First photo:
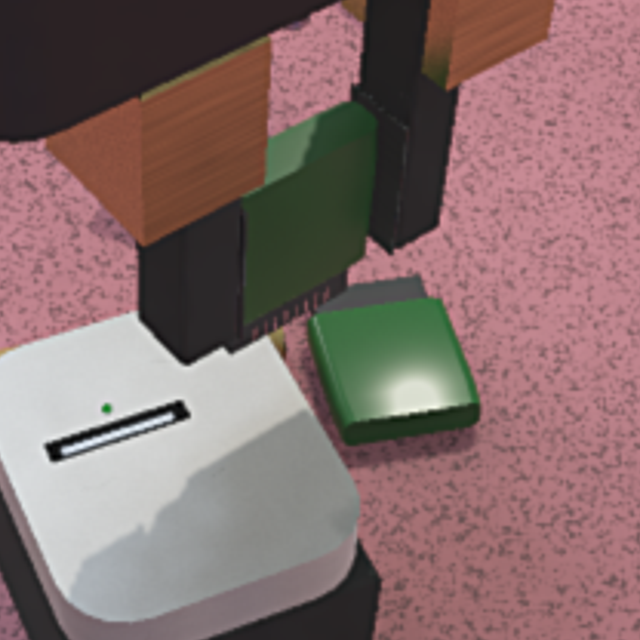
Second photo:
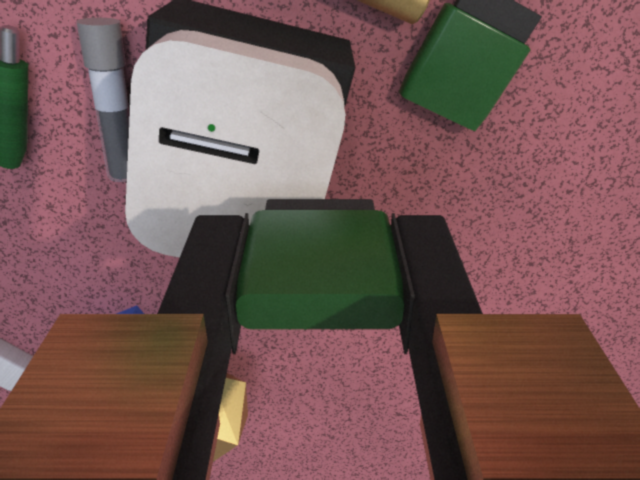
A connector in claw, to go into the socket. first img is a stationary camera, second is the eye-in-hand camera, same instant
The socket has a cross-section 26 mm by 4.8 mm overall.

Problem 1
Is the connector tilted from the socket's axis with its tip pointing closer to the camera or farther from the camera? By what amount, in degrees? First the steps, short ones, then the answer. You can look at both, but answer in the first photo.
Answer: Tip at (282, 316)
30 mm back along its center line: (291, 189)
If it were straight, that would be at (291, 189)
The difference has a component of 0.0 px farther from the camera
At about 4.44 px/mm, that's 0.0 / 4.44 = 0.0 mm
Its back end leans asin(0.0 / 30) = 0° that way
Final answer: 0°

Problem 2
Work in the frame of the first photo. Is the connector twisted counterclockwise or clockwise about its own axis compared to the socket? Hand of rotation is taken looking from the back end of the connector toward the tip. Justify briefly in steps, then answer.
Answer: Across its tip, its midline runs from (222, 349) to (340, 284)
Matched to the socket, that would run from (213, 337) to (349, 295)
So it's rolled about 13° counterclockwise
Final answer: counterclockwise

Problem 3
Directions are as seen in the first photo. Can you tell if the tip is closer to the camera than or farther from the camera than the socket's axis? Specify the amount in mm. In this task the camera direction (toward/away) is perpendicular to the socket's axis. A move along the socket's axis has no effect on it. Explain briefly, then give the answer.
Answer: The first photo: tip at (282, 316), socket at (118, 430)
The second photo: tip at (320, 206), socket at (209, 146)
Let g be the gap along the axis, d the offset away from the first photo's camera, and s the offset to the right in the first photo
s ≈ 27.8 mm
In the first photo it looks 18.2 mm out along the axis: 0.62 g + 0.78 d - 0.06 s = 18.2
In the second photo it looks 1.4 mm out along the axis: 0.42 g - 0.9 d + 0.13 s = 1.4
Solving: g = 18.2 mm, d = 11.0 mm
Final answer: farther, 11.0 mm

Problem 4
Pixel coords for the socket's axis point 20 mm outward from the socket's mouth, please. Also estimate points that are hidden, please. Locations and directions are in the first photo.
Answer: (115, 355)

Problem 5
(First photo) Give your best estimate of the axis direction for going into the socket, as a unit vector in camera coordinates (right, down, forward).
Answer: [-0.03, 0.68, 0.74]

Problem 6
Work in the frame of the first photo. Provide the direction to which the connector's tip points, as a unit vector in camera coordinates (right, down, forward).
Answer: [-0.03, 0.68, 0.74]

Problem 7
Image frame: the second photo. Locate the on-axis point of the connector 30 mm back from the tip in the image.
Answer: (320, 282)

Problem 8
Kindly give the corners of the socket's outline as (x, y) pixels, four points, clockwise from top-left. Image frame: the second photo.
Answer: (159, 126), (260, 148), (257, 164), (158, 143)

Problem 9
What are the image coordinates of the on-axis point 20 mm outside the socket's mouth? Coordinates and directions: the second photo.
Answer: (193, 179)

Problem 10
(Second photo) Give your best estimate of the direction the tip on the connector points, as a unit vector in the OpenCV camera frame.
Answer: [0.00, -0.54, 0.84]

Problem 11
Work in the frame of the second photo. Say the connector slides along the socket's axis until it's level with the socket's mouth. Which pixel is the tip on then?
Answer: (320, 174)

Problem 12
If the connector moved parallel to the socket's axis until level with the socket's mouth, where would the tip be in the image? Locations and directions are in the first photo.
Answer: (278, 384)

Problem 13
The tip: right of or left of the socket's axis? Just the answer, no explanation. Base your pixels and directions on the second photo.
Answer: right
